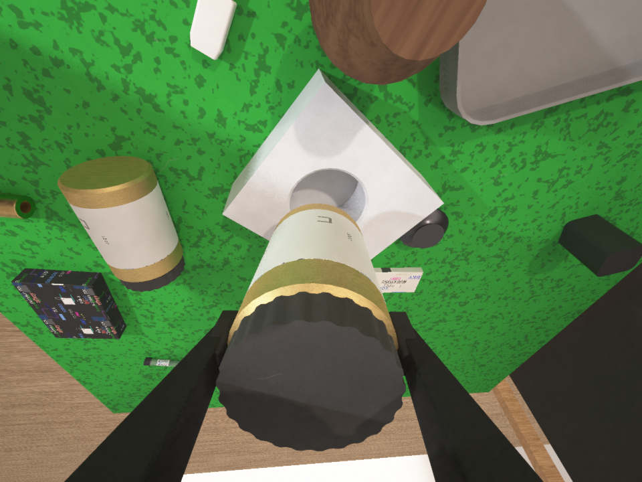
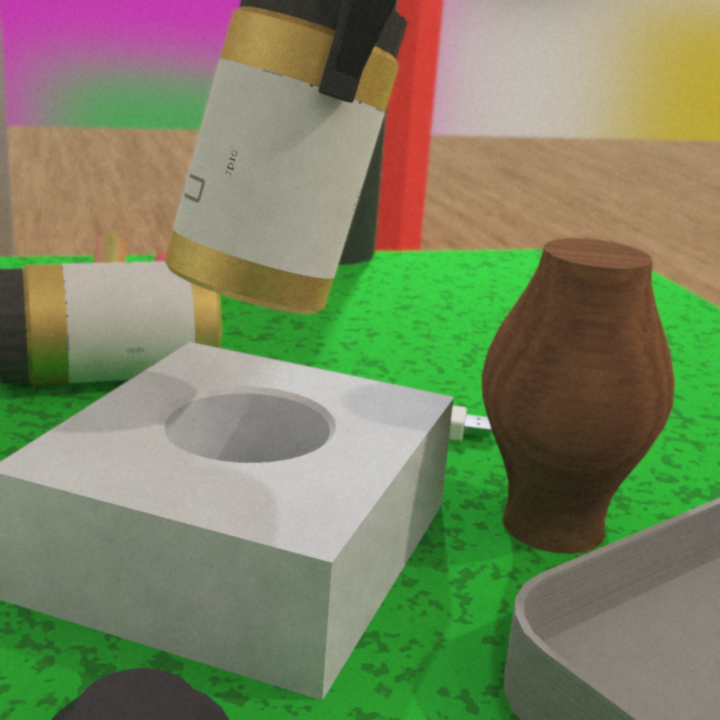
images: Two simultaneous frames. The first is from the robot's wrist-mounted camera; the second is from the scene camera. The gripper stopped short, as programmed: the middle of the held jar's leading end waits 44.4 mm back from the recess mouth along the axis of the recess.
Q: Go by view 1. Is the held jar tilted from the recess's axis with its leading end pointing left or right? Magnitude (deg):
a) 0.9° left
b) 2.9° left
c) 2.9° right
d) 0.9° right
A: c

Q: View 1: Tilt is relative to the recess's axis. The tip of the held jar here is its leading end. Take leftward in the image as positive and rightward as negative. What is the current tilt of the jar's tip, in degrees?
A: -2.9°

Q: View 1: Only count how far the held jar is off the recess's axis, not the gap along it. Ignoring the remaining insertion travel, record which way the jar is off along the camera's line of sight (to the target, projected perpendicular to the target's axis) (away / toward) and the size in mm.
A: Toward, 2 mm

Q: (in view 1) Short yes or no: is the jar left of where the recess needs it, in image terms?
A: Yes

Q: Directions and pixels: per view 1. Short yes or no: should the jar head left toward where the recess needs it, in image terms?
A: No

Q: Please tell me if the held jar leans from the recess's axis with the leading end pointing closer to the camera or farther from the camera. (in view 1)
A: farther
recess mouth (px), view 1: [328, 206]
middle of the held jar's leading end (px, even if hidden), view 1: [317, 246]
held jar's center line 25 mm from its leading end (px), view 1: [316, 266]
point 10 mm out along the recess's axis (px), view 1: [329, 214]
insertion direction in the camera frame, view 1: [-0.08, -0.64, 0.76]
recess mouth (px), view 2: [248, 421]
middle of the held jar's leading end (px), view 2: [243, 288]
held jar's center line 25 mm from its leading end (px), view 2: [264, 217]
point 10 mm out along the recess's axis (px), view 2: [248, 395]
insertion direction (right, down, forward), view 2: [-0.07, 0.93, 0.37]
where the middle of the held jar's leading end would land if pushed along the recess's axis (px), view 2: [240, 408]
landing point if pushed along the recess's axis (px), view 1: [313, 206]

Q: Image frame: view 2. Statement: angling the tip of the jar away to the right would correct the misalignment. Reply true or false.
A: true
